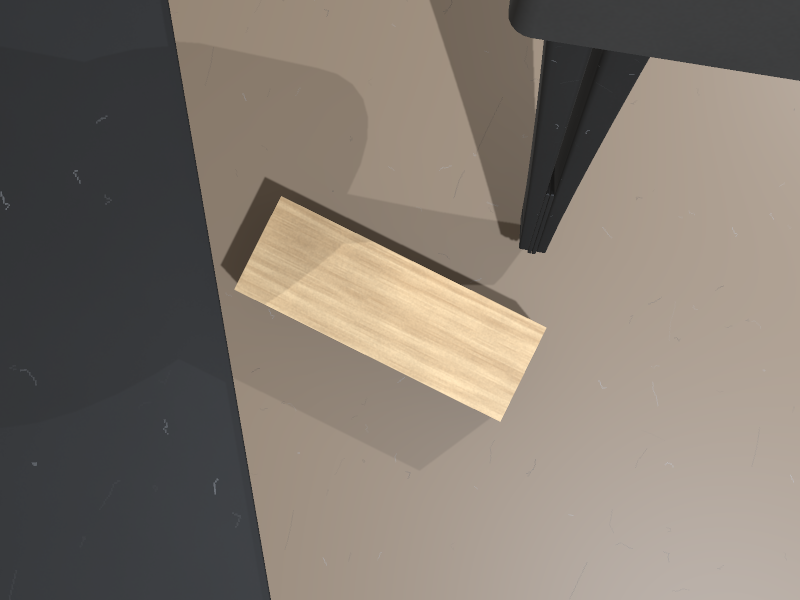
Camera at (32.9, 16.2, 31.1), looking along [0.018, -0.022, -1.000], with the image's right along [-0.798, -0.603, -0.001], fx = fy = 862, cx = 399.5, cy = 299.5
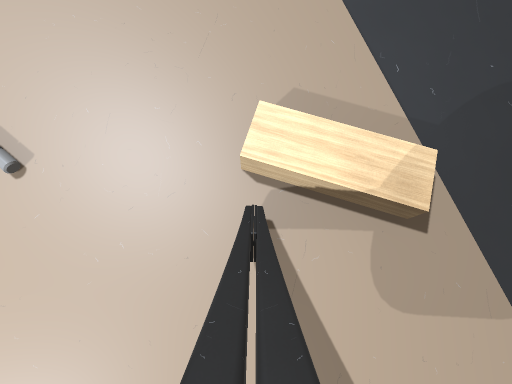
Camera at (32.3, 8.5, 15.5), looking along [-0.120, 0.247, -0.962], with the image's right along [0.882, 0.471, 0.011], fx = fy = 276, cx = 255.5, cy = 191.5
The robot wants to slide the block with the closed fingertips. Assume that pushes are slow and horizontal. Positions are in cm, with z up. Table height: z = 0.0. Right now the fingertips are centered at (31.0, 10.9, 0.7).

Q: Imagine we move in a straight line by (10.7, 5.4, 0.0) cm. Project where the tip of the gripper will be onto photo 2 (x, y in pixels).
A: (473, 223)

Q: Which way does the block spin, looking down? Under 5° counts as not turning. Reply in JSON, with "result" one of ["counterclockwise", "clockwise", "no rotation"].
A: {"result": "no rotation"}

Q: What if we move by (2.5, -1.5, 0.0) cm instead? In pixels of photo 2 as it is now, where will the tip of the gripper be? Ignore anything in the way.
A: (282, 265)

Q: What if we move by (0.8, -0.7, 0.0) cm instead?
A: (261, 235)

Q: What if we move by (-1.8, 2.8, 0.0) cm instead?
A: (249, 160)
